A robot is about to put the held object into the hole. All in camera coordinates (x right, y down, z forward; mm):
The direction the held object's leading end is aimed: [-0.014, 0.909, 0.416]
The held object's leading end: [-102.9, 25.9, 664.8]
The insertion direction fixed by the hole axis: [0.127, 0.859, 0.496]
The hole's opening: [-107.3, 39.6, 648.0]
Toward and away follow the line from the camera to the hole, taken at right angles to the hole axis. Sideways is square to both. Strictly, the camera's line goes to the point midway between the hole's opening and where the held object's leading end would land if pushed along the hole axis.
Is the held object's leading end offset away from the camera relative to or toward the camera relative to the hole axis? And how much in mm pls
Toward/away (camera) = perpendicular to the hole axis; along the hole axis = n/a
away, 19 mm
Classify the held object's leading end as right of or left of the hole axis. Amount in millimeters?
right, 10 mm
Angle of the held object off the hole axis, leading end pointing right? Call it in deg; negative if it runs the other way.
-9
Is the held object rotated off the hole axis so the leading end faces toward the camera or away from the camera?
toward
